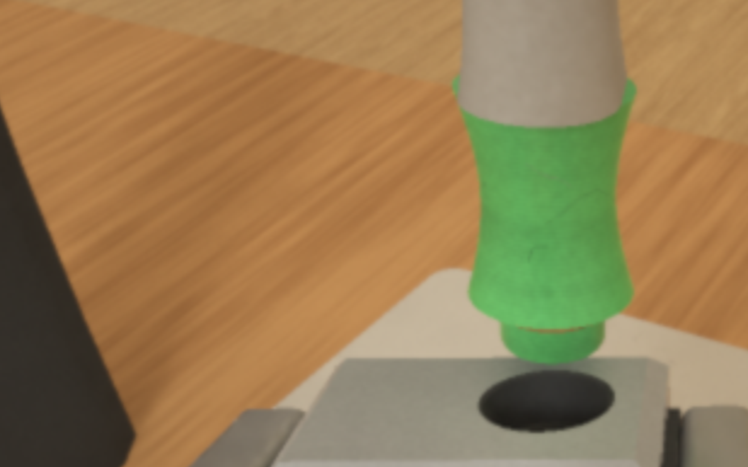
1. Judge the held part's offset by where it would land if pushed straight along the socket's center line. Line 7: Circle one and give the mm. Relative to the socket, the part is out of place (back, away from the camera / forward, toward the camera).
Back, away from the camera, 12 mm
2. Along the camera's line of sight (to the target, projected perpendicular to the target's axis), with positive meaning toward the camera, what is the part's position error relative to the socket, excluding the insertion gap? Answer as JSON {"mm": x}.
{"mm": -12}
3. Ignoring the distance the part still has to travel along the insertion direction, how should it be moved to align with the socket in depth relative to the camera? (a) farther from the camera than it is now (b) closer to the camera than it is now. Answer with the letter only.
b
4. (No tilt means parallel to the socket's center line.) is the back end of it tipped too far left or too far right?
right
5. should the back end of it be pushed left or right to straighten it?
left
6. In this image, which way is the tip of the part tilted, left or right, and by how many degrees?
Left, 3 degrees
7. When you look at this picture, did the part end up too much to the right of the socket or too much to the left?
right
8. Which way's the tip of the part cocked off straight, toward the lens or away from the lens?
Away
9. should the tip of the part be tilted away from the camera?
no
